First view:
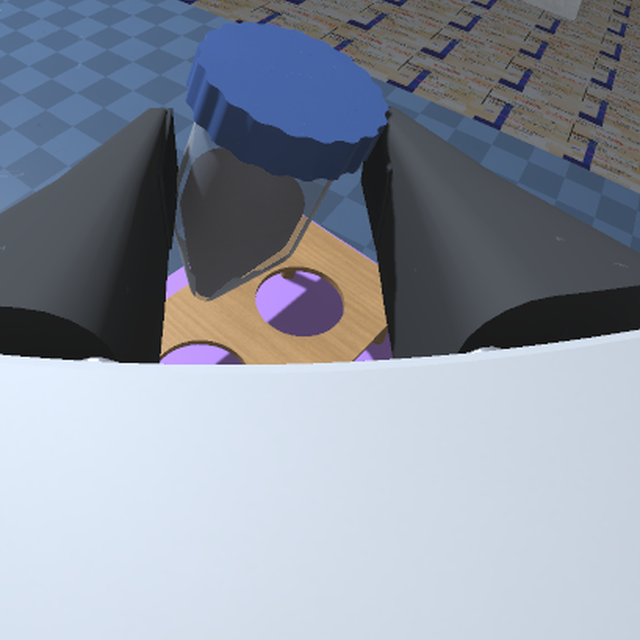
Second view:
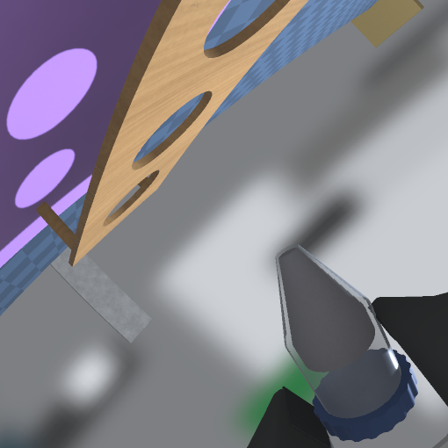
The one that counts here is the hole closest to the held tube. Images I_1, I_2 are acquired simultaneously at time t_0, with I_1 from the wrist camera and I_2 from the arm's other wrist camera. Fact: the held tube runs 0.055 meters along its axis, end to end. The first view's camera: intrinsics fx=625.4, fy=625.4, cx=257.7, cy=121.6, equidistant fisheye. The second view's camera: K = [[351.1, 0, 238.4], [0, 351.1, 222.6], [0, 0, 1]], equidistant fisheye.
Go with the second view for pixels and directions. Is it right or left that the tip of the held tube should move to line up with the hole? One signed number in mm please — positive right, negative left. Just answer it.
0

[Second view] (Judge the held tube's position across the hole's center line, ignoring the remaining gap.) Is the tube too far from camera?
No

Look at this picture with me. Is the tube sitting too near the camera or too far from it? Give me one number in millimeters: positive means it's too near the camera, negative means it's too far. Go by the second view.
+1 mm
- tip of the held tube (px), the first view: [204, 288]
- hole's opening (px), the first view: [201, 380]
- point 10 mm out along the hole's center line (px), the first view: [201, 360]
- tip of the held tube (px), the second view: [286, 250]
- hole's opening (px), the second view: [172, 131]
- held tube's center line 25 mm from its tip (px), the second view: [330, 329]
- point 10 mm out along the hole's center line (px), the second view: [201, 160]
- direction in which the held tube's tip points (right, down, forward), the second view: [-0.50, -0.85, -0.14]
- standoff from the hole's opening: 40 mm
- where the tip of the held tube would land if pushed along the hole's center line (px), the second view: [170, 131]
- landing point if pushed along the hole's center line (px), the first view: [202, 383]
